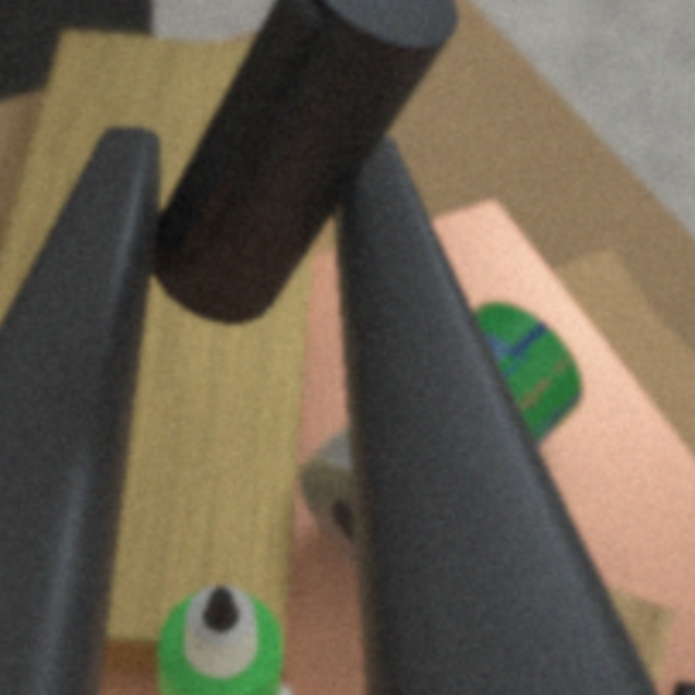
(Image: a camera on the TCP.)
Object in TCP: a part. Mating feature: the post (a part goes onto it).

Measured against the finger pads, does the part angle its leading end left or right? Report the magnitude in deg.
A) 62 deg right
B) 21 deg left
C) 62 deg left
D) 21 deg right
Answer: B

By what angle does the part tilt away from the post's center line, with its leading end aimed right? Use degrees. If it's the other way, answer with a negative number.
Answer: -21

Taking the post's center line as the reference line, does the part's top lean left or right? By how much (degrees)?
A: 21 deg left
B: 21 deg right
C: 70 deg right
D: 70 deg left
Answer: B

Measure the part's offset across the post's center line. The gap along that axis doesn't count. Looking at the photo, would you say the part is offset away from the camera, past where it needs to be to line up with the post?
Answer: Yes

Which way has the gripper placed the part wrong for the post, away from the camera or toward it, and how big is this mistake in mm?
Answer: Away from the camera, 2.4 mm.

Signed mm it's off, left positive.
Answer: 1.4 mm

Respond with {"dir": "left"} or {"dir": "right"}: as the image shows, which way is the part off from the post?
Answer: {"dir": "left"}
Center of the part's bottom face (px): x=212, y=269
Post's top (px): x=221, y=596
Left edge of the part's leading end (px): x=146, y=251
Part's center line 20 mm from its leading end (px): x=284, y=150
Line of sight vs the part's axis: 45 deg
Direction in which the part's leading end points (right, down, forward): [-0.39, 0.65, 0.66]
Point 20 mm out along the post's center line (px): x=222, y=521
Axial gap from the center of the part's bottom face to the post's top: 68.3 mm
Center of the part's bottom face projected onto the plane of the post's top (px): x=211, y=581
